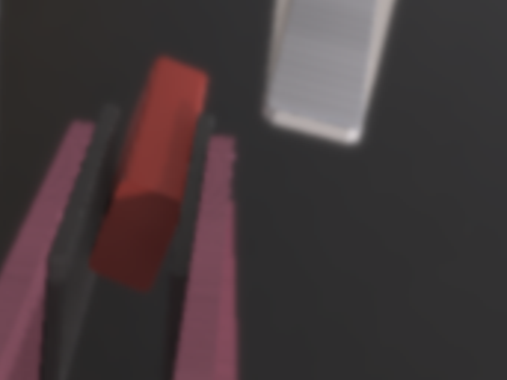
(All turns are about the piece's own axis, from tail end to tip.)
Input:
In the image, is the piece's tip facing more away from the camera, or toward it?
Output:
away
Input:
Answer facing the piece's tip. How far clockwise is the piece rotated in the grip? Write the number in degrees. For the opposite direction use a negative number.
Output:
-17.1
